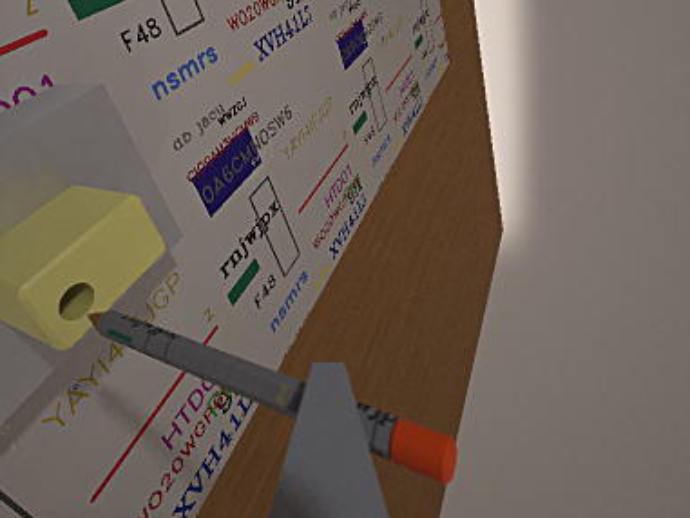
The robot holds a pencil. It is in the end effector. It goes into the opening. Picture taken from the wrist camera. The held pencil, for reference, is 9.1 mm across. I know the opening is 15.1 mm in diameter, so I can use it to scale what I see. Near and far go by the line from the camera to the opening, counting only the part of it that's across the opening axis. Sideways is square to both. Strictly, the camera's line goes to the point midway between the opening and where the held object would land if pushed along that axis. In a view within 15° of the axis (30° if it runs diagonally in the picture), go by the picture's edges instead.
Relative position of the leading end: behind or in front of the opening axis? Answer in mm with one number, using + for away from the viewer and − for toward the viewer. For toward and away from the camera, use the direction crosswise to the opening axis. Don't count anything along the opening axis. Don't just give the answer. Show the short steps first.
Leading end at [87, 314], opening at [77, 301]
Gap along the axis ≈ 15.8 mm
Pushed straight in, it lands at [65, 305]
Its miss has a component of 7.9 px toward the viewer
Scale that way ≈ 2.06 px/mm
Offset = 7.9 / 2.06 = 3.8 mm
So: -3.8
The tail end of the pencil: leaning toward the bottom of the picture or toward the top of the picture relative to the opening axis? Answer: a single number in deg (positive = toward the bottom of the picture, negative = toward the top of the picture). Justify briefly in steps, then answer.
Leading end at [87, 314]
50 mm back along its center line: [174, 350]
If it were straight, that would be at [174, 351]
The difference has a component of 1.3 px toward the top of the picture
At about 3.55 px/mm, that's 1.3 / 3.55 = 0.4 mm
Its tail end leans asin(0.4 / 50) = 0° that way
So: 0
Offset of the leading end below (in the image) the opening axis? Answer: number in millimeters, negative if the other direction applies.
2.9
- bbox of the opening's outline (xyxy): [58, 282, 94, 320]
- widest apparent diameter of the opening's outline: 43 px
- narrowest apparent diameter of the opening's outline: 30 px
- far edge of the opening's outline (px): [90, 307]
